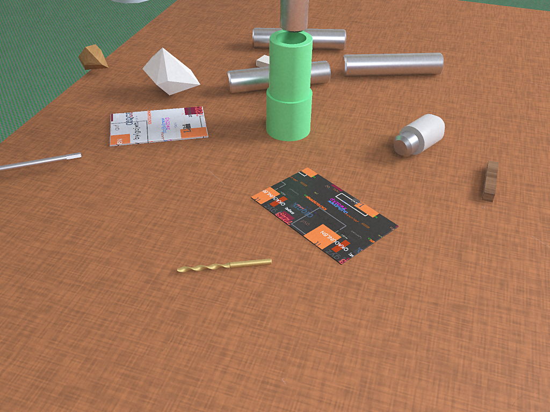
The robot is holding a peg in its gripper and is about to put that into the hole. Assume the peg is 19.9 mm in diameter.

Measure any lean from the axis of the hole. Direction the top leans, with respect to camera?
Away from the camera.
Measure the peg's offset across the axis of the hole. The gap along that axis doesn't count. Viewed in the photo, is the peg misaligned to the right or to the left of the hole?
Right
